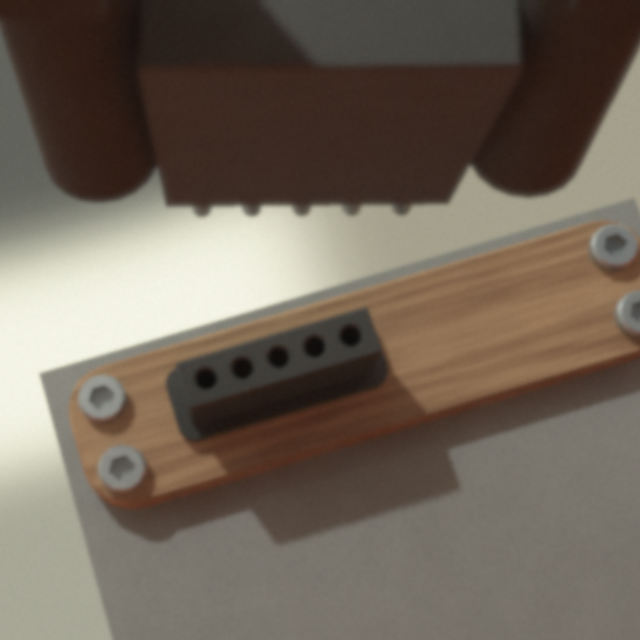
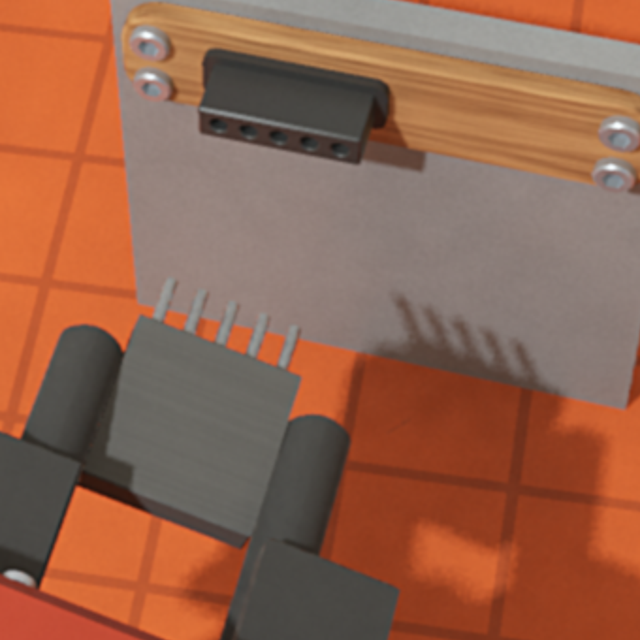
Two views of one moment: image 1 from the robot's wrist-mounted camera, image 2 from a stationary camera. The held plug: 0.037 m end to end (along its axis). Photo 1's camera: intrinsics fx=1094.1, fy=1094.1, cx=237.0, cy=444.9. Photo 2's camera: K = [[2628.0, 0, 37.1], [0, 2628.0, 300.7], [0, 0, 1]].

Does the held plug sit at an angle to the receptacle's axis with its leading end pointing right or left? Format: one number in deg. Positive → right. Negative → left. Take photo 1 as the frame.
-0.7
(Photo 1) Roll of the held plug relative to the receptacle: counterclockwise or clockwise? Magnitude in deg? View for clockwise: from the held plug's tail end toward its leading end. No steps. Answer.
clockwise, 16.6 degrees
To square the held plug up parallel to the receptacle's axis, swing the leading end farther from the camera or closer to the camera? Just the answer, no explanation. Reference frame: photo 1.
closer
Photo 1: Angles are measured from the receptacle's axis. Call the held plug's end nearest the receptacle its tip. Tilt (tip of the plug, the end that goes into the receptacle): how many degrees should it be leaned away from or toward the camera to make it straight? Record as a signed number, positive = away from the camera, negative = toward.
-4.5°
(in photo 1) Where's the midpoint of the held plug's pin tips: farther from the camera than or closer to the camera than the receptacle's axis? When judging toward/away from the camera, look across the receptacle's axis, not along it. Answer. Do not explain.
farther
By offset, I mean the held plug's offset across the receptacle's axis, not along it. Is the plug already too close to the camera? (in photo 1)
No
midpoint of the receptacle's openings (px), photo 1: (279, 357)
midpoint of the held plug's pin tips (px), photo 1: (301, 207)
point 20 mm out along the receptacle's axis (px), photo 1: (284, 309)
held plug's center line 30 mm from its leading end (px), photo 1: (323, 71)
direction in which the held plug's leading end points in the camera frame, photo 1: [0.00, 0.12, 0.99]
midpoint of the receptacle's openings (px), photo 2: (278, 137)
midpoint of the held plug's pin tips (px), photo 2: (233, 304)
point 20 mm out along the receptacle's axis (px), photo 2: (245, 234)
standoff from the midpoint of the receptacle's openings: 36.7 mm
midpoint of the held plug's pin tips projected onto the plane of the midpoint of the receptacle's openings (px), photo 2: (294, 123)
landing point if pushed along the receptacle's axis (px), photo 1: (288, 319)
